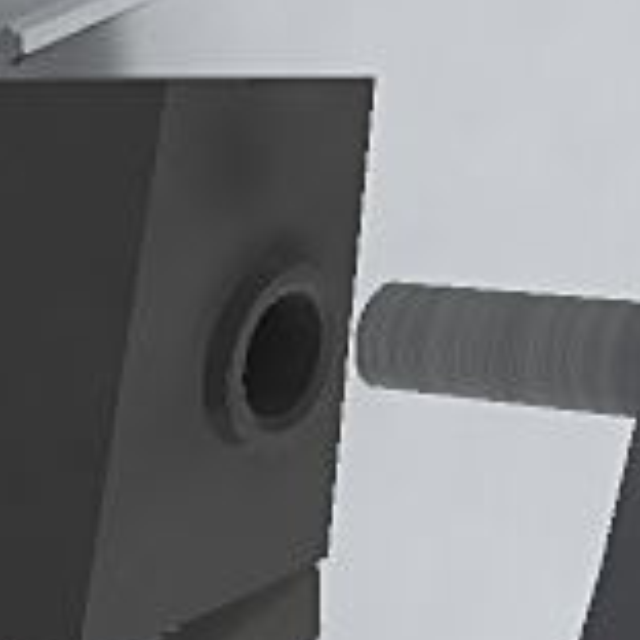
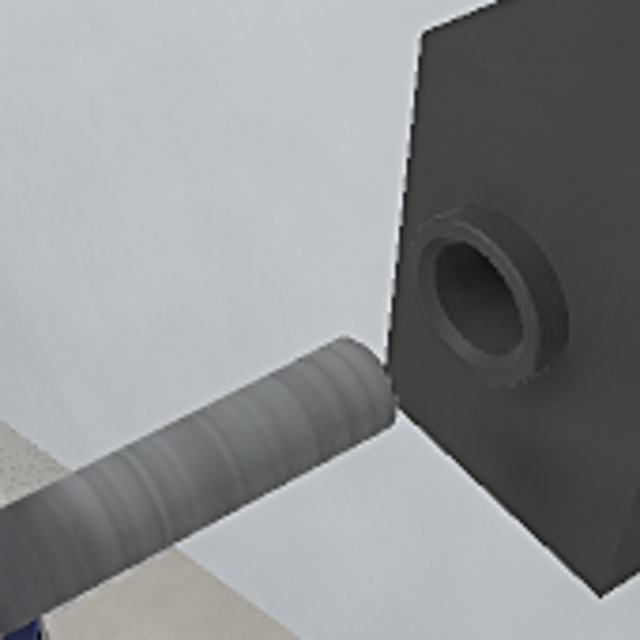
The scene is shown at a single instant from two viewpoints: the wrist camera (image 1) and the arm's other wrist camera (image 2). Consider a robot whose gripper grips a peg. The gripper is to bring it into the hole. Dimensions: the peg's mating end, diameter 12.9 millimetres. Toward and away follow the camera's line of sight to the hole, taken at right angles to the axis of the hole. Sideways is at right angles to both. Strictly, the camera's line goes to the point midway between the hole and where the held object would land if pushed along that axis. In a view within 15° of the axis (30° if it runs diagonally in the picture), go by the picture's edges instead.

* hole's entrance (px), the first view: [291, 354]
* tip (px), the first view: [380, 333]
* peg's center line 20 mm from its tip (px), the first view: [496, 344]
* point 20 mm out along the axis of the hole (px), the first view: [399, 366]
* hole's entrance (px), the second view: [468, 304]
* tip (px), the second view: [367, 380]
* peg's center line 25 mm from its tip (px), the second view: [203, 466]
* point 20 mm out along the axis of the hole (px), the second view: [344, 367]
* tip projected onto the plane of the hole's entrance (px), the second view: [468, 328]
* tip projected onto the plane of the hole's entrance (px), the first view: [291, 324]
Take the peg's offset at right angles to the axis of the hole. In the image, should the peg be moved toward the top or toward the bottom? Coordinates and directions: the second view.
Top
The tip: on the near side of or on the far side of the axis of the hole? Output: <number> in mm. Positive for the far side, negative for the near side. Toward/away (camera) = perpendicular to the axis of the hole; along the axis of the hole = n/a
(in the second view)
3
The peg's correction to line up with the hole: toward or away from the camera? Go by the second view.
Toward
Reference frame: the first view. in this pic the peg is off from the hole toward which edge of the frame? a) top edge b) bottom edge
a
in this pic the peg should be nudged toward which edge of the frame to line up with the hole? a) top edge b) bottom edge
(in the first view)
b
